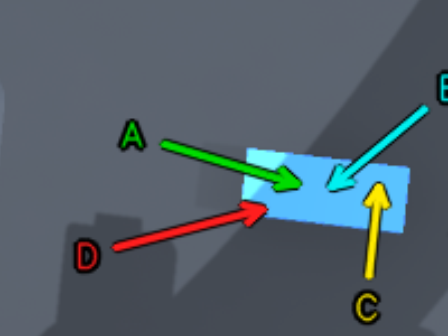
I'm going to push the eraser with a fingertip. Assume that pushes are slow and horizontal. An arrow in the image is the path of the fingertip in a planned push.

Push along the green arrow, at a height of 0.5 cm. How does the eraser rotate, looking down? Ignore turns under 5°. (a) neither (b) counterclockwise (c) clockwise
a
